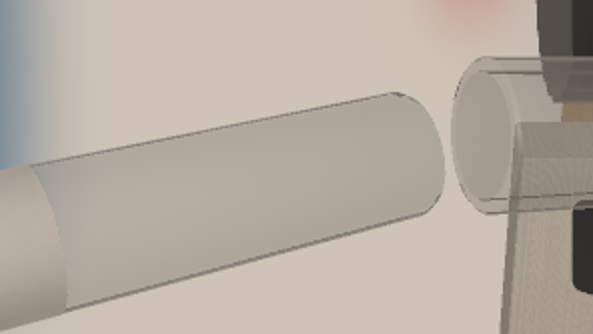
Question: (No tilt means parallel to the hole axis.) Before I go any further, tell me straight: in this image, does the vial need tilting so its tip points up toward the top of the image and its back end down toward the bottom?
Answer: No
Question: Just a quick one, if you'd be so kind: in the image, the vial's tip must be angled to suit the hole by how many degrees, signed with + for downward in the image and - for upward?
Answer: +10°
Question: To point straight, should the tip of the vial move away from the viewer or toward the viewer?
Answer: toward
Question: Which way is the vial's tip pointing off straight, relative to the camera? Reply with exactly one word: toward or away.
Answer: away
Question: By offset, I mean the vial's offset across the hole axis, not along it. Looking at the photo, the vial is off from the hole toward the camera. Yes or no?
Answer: Yes
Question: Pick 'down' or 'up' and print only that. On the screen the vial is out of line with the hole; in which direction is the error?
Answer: down
